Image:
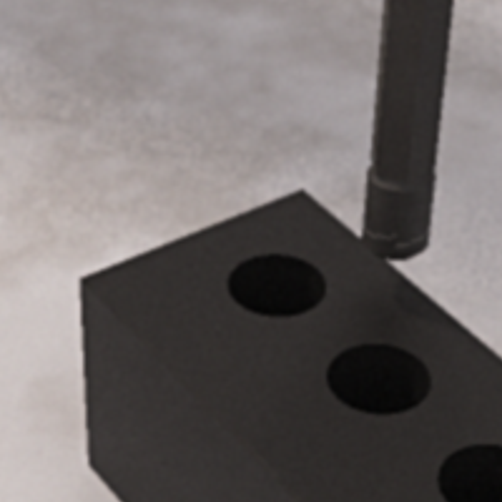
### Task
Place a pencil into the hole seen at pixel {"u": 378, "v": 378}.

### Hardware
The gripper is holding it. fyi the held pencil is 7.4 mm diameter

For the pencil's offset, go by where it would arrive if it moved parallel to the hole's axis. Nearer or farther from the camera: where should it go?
nearer
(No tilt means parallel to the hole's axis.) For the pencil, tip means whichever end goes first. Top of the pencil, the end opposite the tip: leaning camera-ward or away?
Away
